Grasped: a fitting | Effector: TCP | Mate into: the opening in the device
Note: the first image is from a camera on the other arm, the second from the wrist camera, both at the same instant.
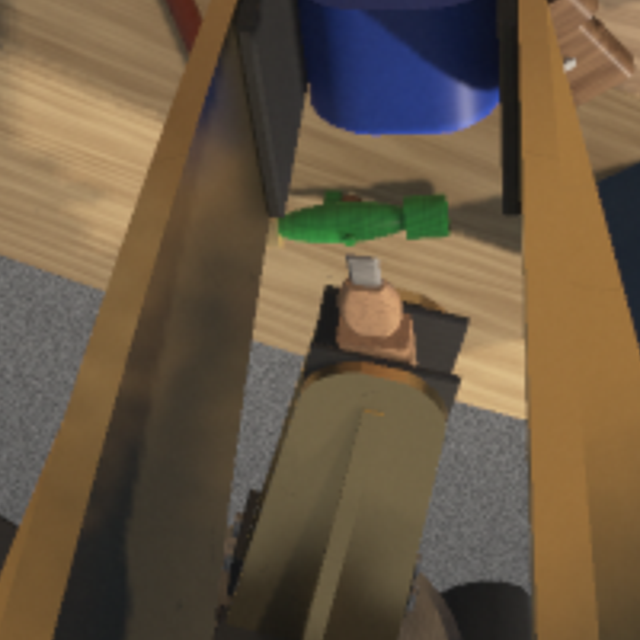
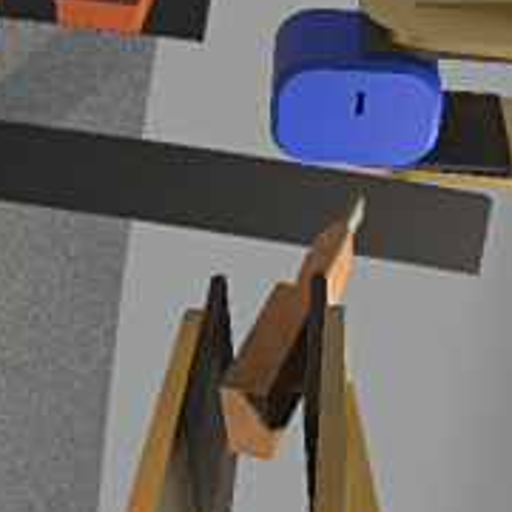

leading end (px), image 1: (361, 258)
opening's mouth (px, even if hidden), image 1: (381, 67)
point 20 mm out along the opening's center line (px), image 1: (394, 204)
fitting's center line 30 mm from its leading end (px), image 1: (377, 347)
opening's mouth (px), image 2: (360, 103)
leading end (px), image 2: (360, 204)
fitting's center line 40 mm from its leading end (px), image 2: (245, 422)
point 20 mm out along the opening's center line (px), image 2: (364, 186)
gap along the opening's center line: 30 mm
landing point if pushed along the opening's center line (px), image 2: (355, 76)
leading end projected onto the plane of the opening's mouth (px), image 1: (337, 61)
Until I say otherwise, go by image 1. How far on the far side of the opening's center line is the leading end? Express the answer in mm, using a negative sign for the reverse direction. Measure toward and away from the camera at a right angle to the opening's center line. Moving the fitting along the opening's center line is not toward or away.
+2
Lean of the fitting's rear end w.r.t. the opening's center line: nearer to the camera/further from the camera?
further
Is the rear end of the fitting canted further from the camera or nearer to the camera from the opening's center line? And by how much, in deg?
further, 19 deg
